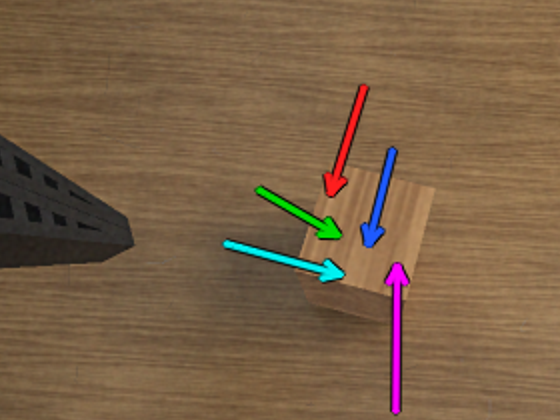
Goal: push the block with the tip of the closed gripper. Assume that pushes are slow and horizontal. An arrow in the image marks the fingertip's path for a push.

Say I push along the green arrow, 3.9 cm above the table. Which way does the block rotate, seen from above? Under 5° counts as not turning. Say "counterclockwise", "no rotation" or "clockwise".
no rotation
